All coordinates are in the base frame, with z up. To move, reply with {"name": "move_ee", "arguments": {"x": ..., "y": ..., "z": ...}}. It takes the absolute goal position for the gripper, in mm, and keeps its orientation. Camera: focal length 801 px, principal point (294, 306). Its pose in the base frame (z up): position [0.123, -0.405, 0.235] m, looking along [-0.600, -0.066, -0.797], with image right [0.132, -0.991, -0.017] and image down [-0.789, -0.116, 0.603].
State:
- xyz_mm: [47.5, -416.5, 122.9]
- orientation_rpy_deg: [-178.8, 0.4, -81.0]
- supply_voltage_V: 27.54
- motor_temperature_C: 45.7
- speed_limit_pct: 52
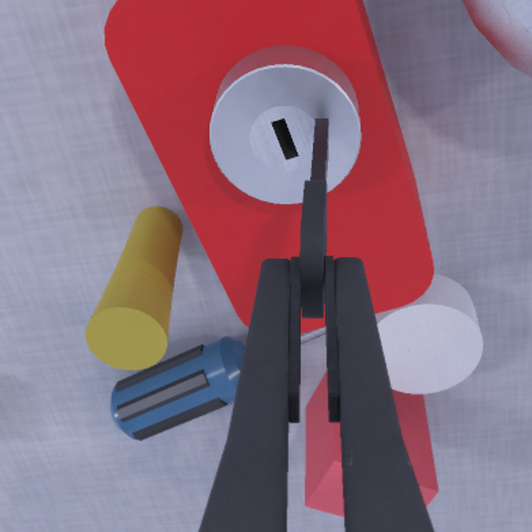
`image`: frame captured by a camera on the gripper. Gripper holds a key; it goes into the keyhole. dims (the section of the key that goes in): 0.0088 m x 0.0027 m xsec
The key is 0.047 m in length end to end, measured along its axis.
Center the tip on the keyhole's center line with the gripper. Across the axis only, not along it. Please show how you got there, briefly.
Now at [47.5, -416.5, 122.9]
Move by [-4.1, 7.3, 0.0]
x: 47.5 - 4.1 = 43.4
y: -416.5 + 7.3 = -409.2
z: 122.9 + 0.0 = 122.9
Answer: {"name": "move_ee", "arguments": {"x": 43.4, "y": -409.2, "z": 122.9}}
